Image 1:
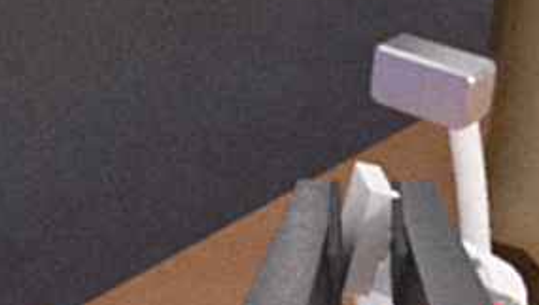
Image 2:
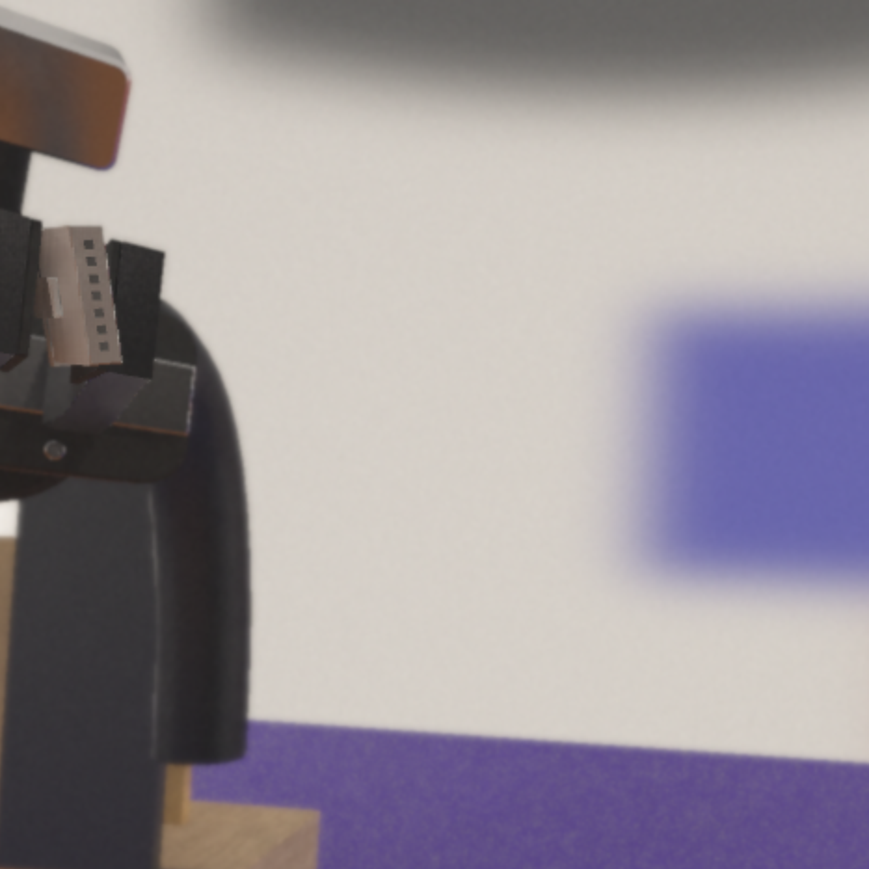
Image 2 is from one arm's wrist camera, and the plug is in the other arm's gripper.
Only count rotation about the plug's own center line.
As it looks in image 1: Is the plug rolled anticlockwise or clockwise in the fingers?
Clockwise
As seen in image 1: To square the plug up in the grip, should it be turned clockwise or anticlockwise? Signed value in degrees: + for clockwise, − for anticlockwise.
-16
